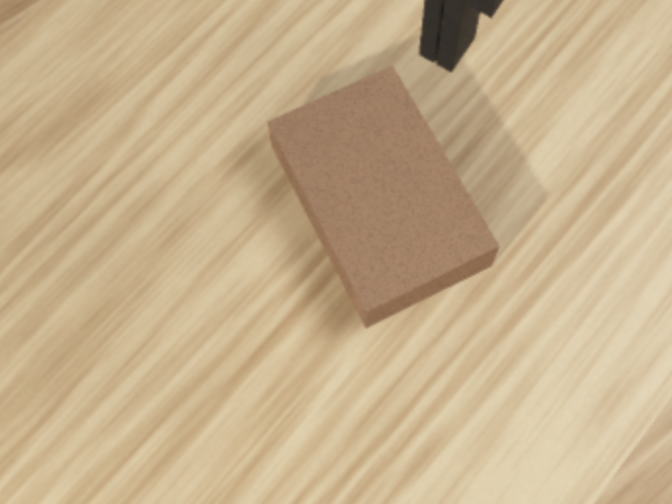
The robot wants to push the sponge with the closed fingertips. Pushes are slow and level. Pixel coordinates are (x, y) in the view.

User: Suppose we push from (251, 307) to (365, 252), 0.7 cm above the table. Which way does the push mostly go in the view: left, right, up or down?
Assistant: right

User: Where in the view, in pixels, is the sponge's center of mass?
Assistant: (379, 193)

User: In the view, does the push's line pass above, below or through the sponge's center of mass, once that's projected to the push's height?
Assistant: Below it

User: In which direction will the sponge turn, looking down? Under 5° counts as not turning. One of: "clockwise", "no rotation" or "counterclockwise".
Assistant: counterclockwise
